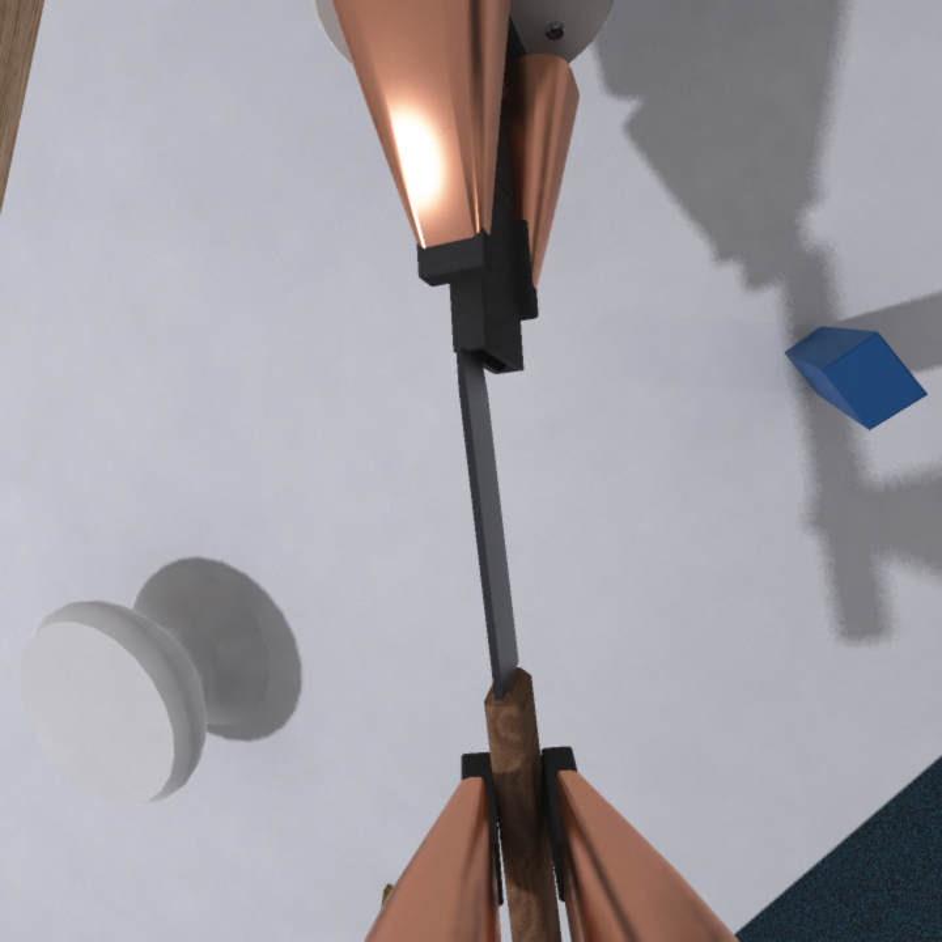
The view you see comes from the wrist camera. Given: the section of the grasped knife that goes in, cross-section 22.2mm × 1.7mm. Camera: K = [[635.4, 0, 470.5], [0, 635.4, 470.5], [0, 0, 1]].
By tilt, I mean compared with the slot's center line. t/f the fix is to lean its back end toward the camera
true
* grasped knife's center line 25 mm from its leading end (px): (483, 469)
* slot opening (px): (491, 361)
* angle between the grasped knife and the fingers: 74°
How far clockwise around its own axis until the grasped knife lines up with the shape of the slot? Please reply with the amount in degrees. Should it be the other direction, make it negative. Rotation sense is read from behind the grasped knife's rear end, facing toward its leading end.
-8
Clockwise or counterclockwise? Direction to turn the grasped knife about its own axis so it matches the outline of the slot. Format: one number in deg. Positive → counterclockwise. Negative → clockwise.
8
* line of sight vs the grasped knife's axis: 81°
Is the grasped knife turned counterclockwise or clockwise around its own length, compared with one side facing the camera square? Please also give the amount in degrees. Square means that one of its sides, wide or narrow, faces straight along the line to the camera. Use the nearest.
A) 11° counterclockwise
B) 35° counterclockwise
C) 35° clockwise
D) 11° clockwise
A
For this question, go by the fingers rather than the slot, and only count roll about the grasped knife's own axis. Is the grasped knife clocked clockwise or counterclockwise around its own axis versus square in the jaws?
counterclockwise
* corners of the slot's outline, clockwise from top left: (463, 351), (481, 349), (515, 370), (499, 372)
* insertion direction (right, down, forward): [-0.06, -1.00, 0.06]
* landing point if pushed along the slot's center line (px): (469, 347)
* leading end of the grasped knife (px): (469, 353)
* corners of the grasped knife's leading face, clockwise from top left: (455, 347), (460, 346), (482, 359), (478, 359)
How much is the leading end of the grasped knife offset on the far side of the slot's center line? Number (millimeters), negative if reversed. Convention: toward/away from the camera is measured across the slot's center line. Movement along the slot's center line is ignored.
-14.4
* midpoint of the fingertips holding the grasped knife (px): (518, 776)
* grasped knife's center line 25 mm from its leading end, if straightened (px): (476, 470)
